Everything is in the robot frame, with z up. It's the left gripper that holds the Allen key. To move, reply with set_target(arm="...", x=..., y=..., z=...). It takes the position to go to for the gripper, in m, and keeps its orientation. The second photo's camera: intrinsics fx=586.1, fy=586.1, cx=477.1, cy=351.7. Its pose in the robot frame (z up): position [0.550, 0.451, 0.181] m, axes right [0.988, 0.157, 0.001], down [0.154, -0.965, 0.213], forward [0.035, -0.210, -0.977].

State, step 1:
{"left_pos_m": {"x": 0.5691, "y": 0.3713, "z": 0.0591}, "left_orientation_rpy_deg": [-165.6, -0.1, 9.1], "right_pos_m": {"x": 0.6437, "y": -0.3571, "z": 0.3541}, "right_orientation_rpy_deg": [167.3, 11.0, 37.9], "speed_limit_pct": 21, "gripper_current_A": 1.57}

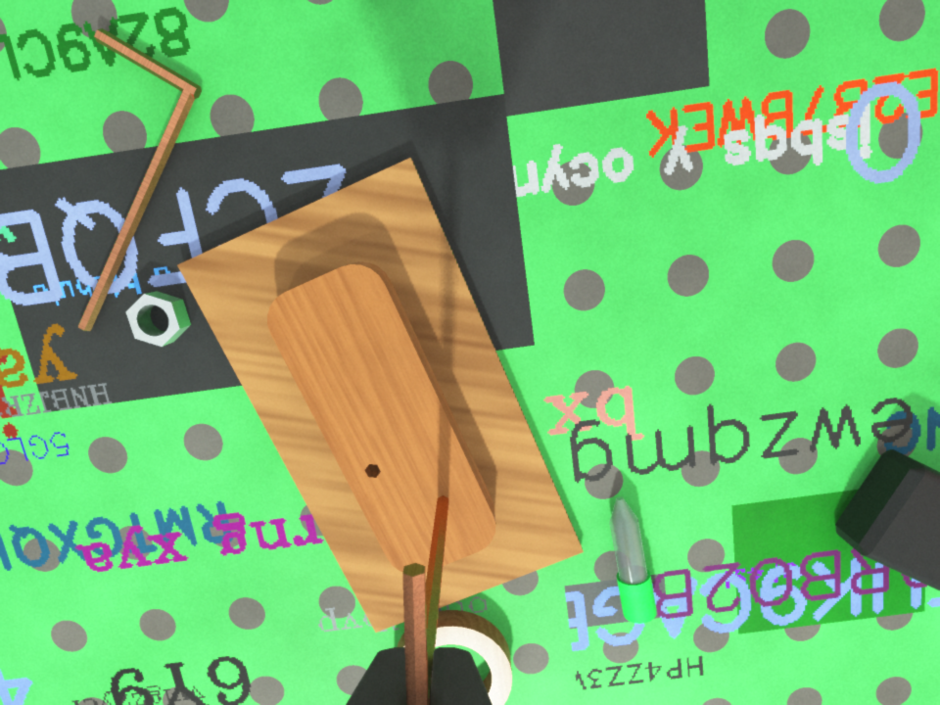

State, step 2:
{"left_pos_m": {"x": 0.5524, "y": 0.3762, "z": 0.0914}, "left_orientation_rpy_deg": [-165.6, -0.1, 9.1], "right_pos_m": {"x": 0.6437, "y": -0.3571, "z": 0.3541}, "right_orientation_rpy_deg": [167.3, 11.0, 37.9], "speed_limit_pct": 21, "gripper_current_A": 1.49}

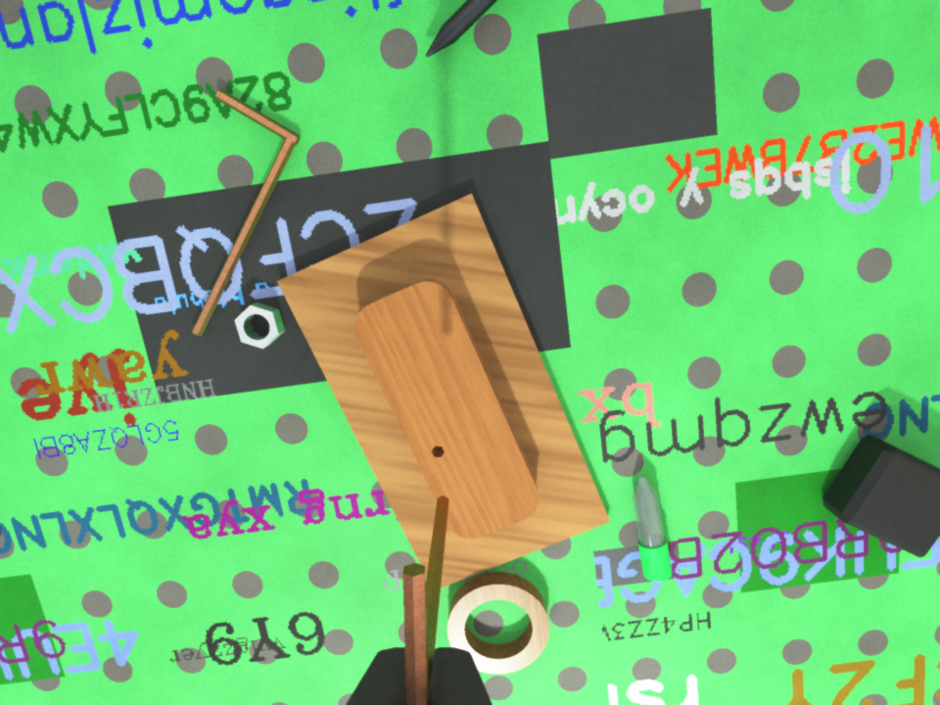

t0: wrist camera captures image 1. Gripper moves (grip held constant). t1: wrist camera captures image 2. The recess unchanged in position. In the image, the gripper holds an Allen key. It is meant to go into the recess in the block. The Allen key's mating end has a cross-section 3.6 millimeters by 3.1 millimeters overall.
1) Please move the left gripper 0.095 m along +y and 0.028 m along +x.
set_target(arm="left", x=0.5804, y=0.4712, z=0.0914)

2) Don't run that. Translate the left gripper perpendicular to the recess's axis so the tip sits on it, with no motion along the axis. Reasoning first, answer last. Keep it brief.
Now at {"x": 0.5524, "y": 0.3762, "z": 0.0914}
Move by {"x": -0.0037, "y": 0.0004, "z": 0.0000}
x: 0.5524 - 0.0037 = 0.5487
y: 0.3762 + 0.0004 = 0.3766
z: 0.0914 + 0.0000 = 0.0914
Answer: set_target(arm="left", x=0.5487, y=0.3766, z=0.0914)

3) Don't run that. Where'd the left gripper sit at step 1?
{"x": 0.5691, "y": 0.3713, "z": 0.0591}
